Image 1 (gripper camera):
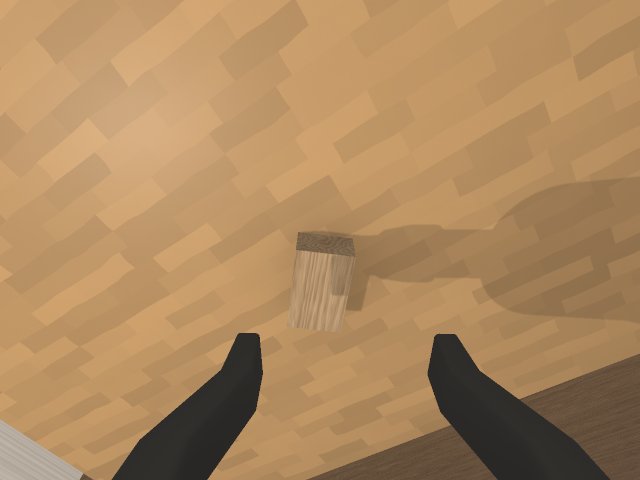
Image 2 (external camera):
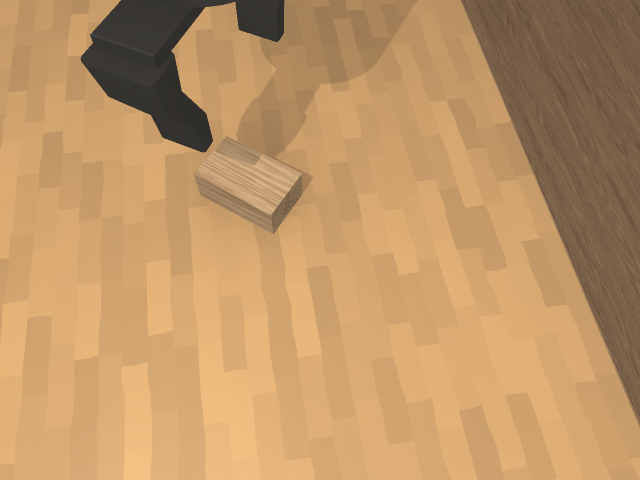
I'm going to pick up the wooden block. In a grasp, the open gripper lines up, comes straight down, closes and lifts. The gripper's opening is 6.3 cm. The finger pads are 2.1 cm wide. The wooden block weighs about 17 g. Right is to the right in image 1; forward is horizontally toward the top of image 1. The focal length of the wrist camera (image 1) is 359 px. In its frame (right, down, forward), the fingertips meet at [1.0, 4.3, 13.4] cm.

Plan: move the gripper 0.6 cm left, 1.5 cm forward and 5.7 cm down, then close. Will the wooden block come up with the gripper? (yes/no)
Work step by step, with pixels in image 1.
Open fingertips: [264, 247] and [391, 247]
Their height above the table: 1.7 cm
Way in: clear.
The fingers overlap it by 0.3 cm from their tips.
Width at the pads: 3.0 cm
Once gripped, the pads press on it about 5° from head-on.
Weight: about 17 g
Center of mass: [319, 282], 2.1 cm horizontally from the middle of where it's gripped
The pads can hold that.
Answer: yes

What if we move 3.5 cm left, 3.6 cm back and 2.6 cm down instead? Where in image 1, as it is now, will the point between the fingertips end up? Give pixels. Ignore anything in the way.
[267, 371]

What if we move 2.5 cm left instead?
[278, 355]

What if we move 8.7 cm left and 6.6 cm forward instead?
[55, 186]

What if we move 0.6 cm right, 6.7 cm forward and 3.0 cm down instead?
[364, 156]

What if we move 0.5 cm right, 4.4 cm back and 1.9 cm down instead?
[351, 395]

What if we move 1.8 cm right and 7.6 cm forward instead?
[421, 149]

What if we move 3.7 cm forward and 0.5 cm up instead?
[350, 279]
